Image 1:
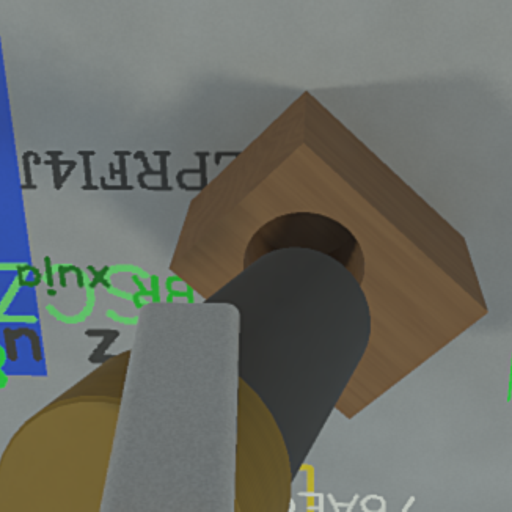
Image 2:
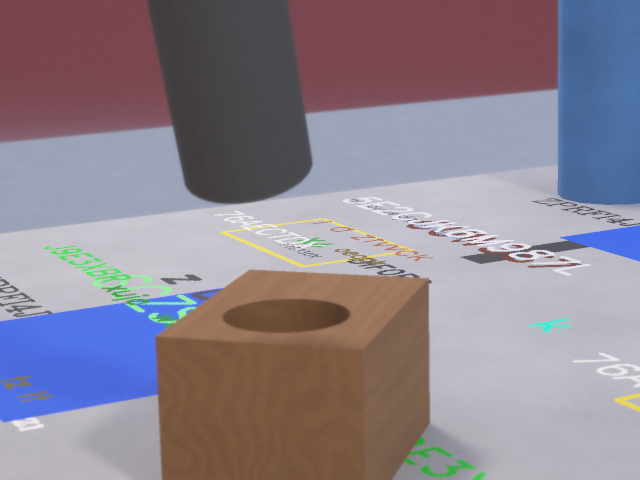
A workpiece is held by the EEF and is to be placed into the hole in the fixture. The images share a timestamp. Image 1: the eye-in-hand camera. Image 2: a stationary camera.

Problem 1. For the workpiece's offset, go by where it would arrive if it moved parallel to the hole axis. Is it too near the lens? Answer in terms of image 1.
Yes

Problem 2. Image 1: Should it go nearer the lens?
No

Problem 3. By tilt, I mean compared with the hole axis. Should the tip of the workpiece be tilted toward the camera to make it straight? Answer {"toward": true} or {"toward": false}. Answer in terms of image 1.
{"toward": true}

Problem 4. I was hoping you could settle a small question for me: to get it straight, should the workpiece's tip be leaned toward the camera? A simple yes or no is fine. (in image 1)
Yes

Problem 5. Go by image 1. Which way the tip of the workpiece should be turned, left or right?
It should be turned to the left.

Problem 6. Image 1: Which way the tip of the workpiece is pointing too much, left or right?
It points too much to the right.

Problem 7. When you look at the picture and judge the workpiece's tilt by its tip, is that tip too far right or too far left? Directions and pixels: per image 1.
The tip is too far right.
